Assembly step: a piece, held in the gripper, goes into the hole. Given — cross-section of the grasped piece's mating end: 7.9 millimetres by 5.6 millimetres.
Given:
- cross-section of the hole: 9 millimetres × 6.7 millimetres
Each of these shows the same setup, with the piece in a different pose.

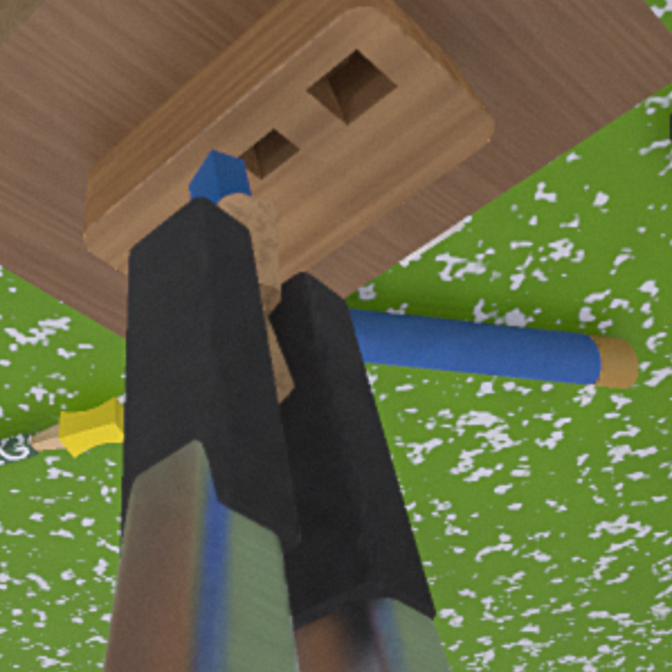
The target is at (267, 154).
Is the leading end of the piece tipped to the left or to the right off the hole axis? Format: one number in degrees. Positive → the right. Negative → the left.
-1

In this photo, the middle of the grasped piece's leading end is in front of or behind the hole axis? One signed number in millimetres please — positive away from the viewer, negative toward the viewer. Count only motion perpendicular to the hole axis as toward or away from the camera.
-5.5

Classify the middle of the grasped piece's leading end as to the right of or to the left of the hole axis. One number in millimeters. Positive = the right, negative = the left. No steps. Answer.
-8.7
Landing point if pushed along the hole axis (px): (211, 138)

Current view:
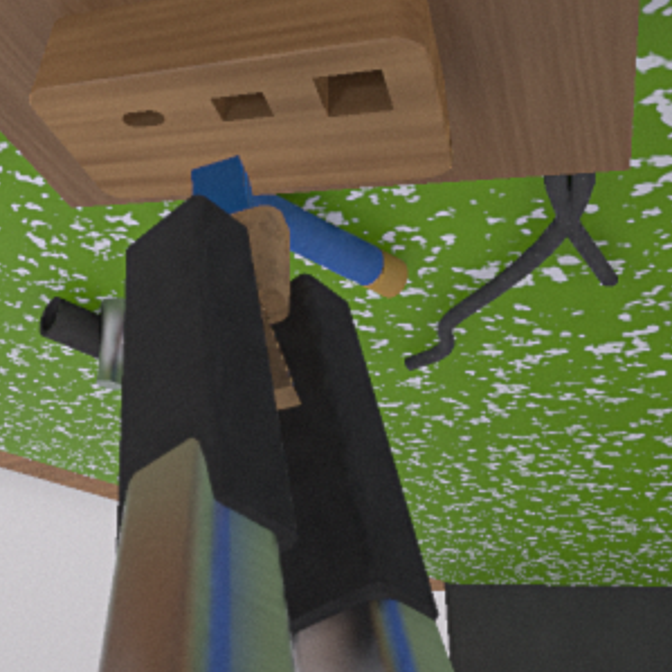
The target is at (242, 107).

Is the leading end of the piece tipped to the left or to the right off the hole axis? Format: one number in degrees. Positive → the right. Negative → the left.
-9

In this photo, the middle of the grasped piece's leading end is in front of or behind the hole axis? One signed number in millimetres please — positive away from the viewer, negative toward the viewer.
1.3

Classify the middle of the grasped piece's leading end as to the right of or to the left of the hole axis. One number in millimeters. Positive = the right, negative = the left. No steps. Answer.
-2.3
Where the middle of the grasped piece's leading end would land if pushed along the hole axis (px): (228, 110)

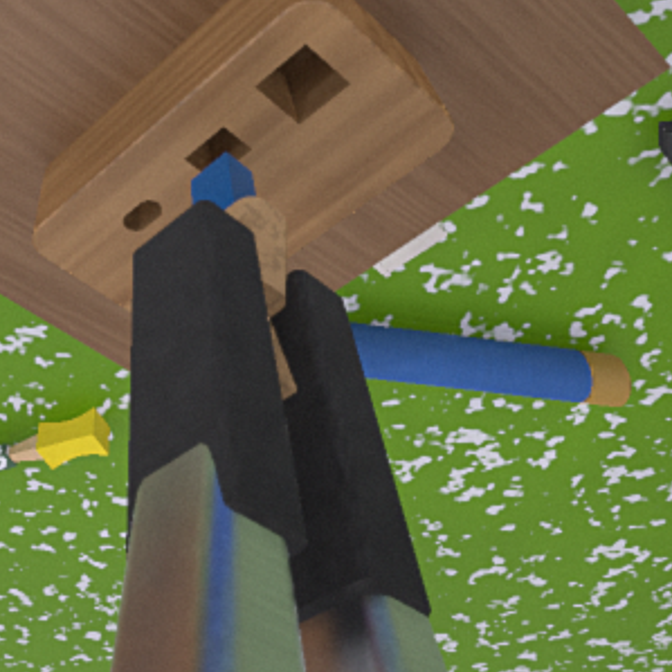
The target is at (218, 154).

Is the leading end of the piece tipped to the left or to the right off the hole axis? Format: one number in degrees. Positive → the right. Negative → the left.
0

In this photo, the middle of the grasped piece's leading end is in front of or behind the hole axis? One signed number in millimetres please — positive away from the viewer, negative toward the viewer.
0.0

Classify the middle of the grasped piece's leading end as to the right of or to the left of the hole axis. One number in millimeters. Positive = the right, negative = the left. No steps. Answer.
0.0
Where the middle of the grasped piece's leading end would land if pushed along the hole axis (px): (218, 154)

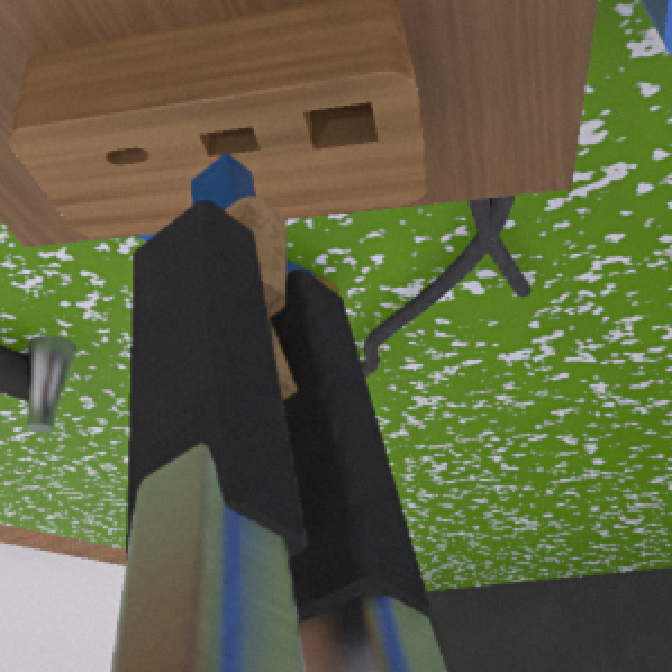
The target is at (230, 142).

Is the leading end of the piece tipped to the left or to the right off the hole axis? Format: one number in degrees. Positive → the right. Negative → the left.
-5

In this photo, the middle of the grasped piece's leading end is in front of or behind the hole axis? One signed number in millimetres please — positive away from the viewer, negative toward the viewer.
-2.5

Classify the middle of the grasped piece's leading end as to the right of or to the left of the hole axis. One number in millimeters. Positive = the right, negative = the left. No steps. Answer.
-1.5
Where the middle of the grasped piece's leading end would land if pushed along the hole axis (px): (220, 133)

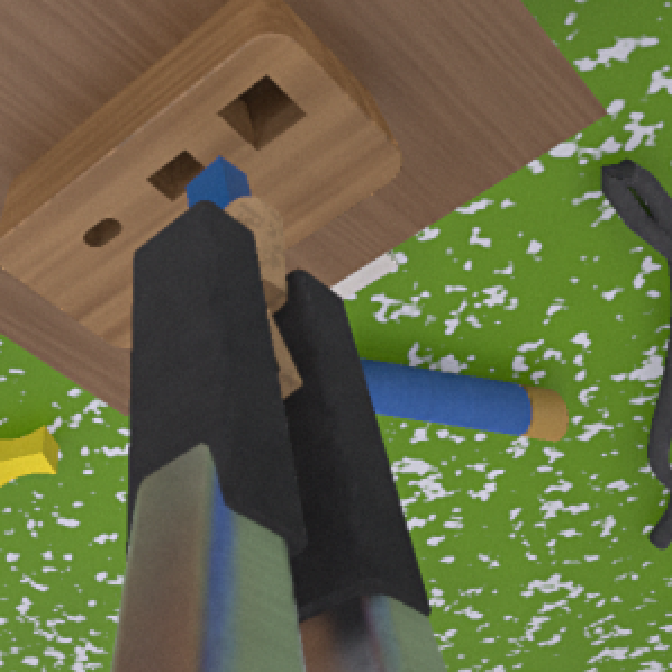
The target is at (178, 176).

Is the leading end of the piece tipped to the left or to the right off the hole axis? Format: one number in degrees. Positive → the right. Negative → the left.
-2

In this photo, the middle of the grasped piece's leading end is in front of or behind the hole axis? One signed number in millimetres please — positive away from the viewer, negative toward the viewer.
-4.5

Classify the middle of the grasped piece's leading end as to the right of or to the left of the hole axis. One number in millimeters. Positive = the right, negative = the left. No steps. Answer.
5.9
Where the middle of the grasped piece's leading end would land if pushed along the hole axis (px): (211, 151)
